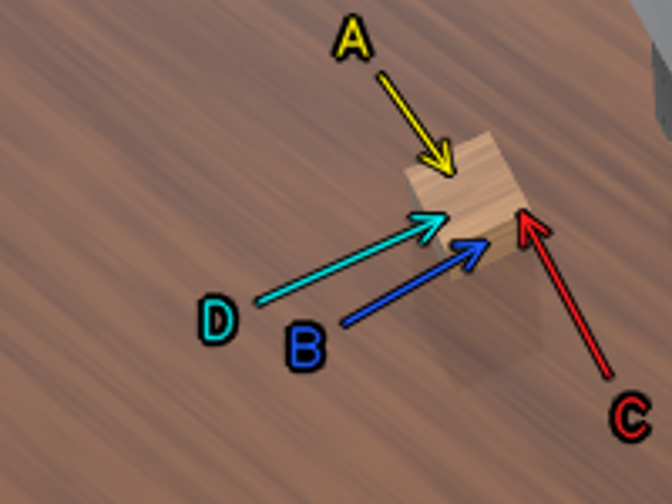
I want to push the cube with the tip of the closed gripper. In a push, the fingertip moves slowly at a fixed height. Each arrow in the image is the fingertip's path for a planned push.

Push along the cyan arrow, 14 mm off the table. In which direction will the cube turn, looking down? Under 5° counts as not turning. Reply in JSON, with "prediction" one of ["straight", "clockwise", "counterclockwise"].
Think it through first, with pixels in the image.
The push goes from (258, 302) to (442, 218).
In the image, it goes mostly right.
The center of mass is at (469, 207).
The push's line passes through the center of mass.
Pushing right, through the center of mass, slides it with almost no turn.
Answer: {"prediction": "straight"}
